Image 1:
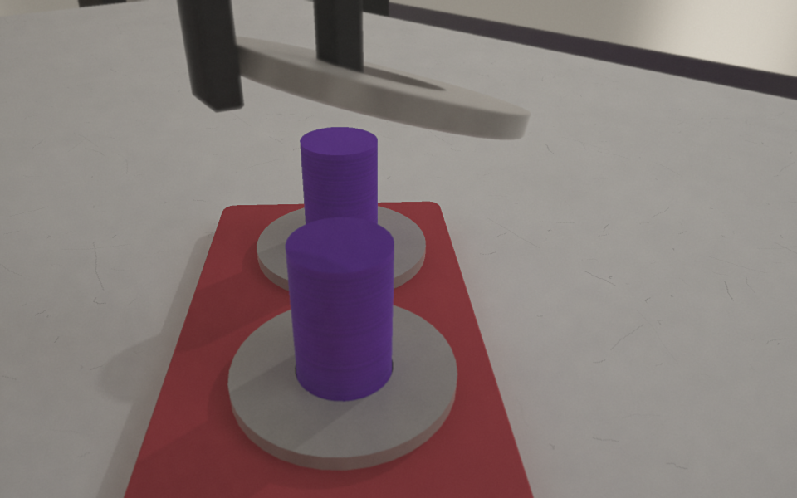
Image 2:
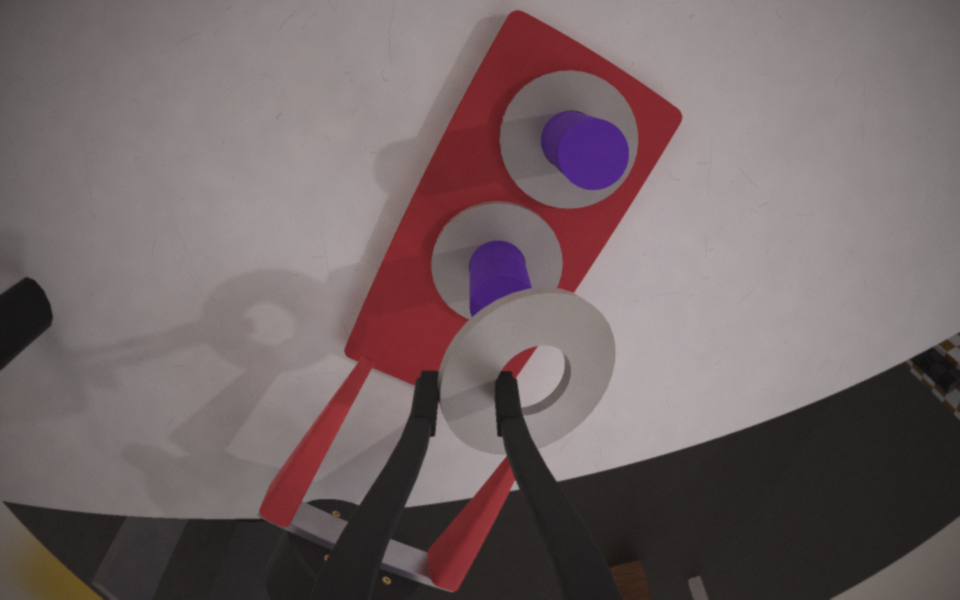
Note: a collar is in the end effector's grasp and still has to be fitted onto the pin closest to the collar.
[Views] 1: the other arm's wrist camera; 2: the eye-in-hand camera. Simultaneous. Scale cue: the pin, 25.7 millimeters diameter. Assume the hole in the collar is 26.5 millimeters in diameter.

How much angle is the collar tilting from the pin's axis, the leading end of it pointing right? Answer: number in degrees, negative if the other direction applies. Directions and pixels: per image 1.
-13

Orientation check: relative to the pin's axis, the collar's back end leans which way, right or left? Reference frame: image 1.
right

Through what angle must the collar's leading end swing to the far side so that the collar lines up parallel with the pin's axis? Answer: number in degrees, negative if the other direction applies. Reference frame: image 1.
11

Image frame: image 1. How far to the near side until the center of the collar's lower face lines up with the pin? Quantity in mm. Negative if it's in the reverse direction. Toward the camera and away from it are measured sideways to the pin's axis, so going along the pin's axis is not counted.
-2.4

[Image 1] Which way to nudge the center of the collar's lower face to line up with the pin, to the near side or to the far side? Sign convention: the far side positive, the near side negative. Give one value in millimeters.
2.4
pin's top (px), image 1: [340, 243]
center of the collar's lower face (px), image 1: [377, 97]
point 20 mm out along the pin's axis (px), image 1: [337, 164]
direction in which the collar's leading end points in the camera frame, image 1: [-0.24, 0.91, 0.33]
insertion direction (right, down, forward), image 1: [-0.02, 0.85, 0.52]
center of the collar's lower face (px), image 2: [528, 374]
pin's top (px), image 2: [502, 306]
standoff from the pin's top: 35.7 mm
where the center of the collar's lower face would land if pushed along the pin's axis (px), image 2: [518, 320]
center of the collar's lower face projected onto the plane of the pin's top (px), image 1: [376, 247]
